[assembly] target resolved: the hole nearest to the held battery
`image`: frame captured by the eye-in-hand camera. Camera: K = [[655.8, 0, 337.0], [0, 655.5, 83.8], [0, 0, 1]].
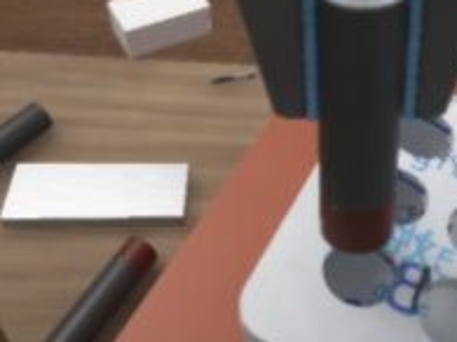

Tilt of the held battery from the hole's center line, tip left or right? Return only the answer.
Right
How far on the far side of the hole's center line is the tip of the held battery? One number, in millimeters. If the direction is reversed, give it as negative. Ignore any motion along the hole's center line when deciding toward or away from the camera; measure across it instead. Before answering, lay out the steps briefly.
Tip at [356, 227], hole at [360, 270]
Gap along the axis ≈ 7.1 mm
Pushed straight in, it lands at [352, 246]
Its miss has a component of 21.1 px farther from the camera
Scale that way ≈ 4.54 px/mm
Offset = 21.1 / 4.54 = 4.6 mm
Answer: +4.6
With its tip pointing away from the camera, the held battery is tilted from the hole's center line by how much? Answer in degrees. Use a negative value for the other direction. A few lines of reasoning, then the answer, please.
Tip at [356, 227]
30 mm back along its center line: [359, 98]
If it were straight, that would be at [379, 127]
The difference has a component of 27.0 px farther from the camera
At about 4.54 px/mm, that's 27.0 / 4.54 = 5.9 mm
Its back end leans asin(5.9 / 30) = 11° that way, so its tip points closer to the camera
Answer: -11
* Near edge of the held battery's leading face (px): [348, 255]
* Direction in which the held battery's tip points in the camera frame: [0.00, 0.84, 0.54]
